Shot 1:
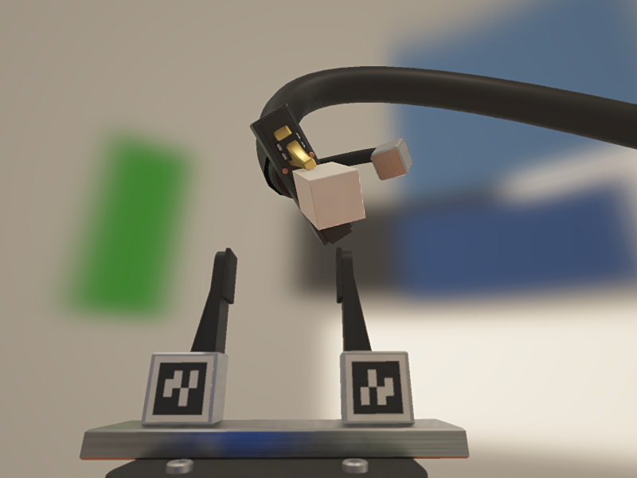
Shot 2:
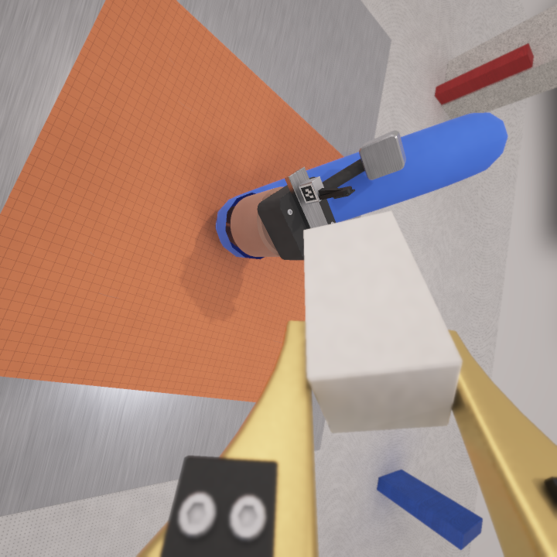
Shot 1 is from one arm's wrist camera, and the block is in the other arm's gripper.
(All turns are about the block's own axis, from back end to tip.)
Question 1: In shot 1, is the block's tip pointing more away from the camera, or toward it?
toward

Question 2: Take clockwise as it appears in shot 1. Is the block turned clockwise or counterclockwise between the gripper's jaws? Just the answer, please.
clockwise
